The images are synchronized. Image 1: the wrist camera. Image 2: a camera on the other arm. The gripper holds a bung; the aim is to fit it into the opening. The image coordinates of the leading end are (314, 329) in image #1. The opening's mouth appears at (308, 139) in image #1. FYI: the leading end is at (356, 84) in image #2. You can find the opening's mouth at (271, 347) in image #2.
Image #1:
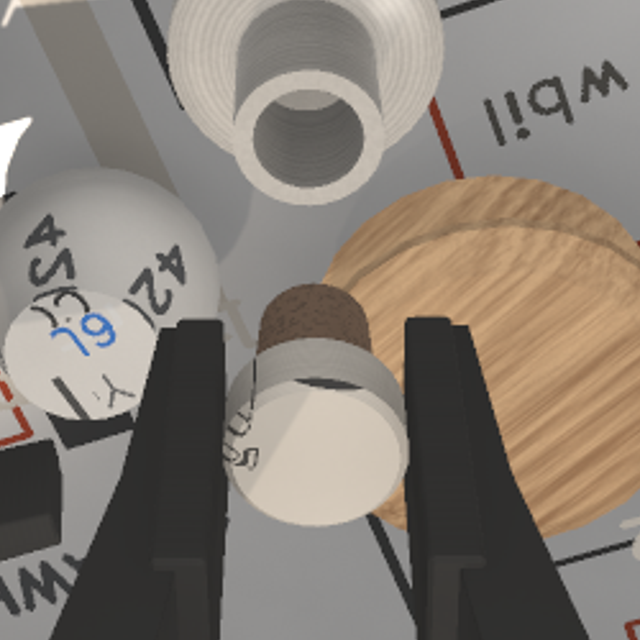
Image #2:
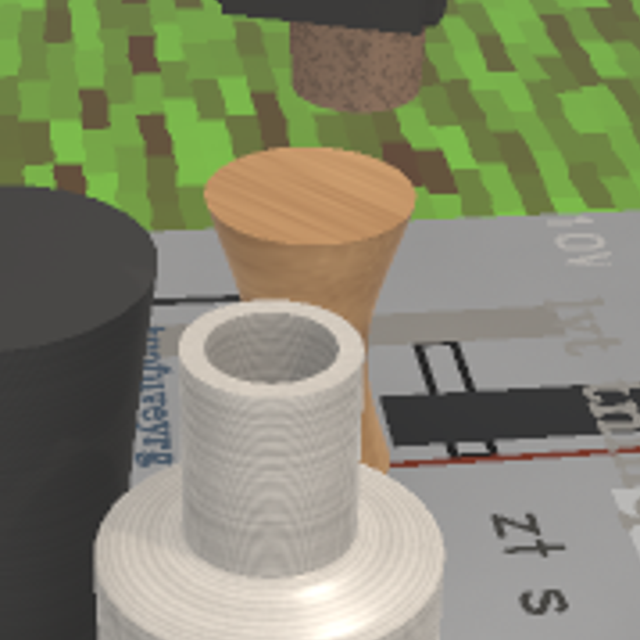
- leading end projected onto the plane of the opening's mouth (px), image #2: (347, 356)
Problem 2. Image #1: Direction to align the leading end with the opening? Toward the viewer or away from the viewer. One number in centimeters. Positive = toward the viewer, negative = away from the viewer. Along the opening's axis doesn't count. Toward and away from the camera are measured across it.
0.9
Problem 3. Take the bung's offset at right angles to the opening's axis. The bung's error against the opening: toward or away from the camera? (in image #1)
Away
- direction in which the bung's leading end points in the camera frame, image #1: [0.01, -0.45, 0.89]
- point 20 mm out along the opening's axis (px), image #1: (310, 211)
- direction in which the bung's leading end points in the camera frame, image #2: [-0.04, 0.82, 0.57]
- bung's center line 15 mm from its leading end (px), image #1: (315, 402)
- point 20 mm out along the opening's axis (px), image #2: (272, 192)
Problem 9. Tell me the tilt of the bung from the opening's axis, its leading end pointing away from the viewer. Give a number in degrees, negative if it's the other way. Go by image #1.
0
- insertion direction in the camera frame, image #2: [-0.04, 0.83, 0.56]
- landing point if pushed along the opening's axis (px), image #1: (310, 194)
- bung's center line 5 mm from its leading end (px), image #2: (357, 40)
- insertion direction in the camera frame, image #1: [0.00, -0.45, 0.89]
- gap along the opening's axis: 3.4 cm
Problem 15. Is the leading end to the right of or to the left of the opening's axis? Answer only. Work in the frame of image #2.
right
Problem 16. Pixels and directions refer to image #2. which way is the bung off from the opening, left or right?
right
